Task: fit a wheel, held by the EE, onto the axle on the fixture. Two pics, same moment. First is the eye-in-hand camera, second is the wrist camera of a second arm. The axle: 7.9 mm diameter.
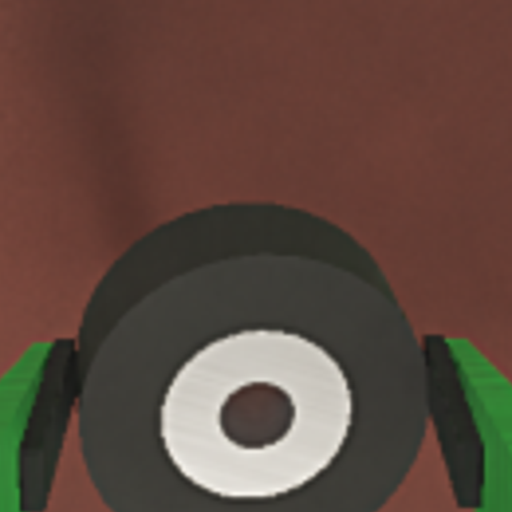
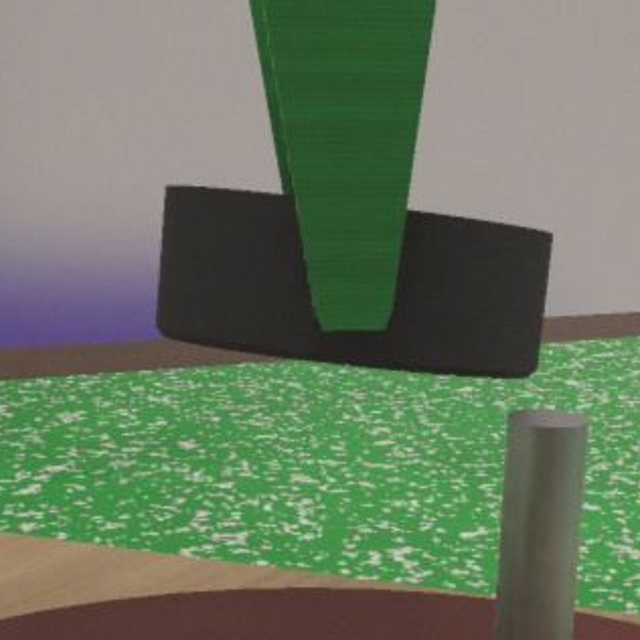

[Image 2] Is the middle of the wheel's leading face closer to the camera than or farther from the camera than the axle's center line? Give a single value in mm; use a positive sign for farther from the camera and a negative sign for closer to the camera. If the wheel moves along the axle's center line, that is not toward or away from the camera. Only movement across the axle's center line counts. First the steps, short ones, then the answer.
Image 2: leading end at (348, 355), axle at (548, 417)
Image 1: leading end at (239, 349), axle at (135, 477)
Let g be the gap along the axis, d the offset away from image 2's camera, and s the offset to the right in image 2
s ≈ -19.8 mm
In image 2 it looks 4.8 mm out along the axis: 0.98 g + 0.22 d + 0.01 s = 4.8
In image 1 it looks 10.0 mm across the axis (right is positive): 1.0 d + 0.01 s = 10.0
Solving: g = 2.8 mm, d = 10.2 mm
=> 10.2
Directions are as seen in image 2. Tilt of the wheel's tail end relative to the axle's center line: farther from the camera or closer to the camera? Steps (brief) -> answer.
Leading end at (348, 355)
10 mm back along its center line: (358, 254)
If it were straight, that would be at (351, 254)
The difference has a component of 2.0 px farther from the camera
At about 1.45 px/mm, that's 2.0 / 1.45 = 1.4 mm
Its tail end leans asin(1.4 / 10) = 8° that way, so its leading end points closer to the camera
=> farther
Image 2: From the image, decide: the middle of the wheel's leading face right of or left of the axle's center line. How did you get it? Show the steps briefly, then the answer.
Leading end at (348, 355), axle at (548, 417)
Gap along the axis ≈ 2.9 mm
Pushed straight on, it lands at (347, 384)
Its miss has a component of 202.0 px left
Scale that way ≈ 10.18 px/mm
Offset = 202.0 / 10.18 = 19.8 mm
=> left
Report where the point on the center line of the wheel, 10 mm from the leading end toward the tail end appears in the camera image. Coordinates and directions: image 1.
(251, 395)
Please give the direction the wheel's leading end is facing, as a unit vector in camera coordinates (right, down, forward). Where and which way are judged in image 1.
[-0.13, -0.31, 0.94]
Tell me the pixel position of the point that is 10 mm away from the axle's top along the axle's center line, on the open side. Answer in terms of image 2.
(555, 313)
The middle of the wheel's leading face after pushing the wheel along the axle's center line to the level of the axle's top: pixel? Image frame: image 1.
(239, 338)
